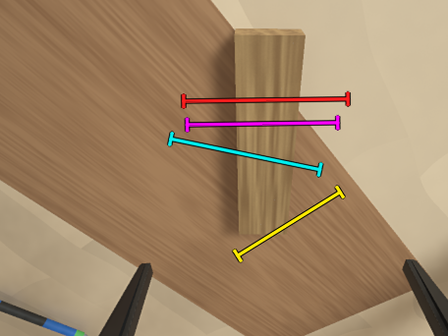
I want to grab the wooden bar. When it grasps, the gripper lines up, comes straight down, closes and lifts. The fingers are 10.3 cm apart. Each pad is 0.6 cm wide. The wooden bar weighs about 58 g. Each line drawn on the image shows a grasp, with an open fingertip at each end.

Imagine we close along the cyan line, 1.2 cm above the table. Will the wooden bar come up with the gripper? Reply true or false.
true
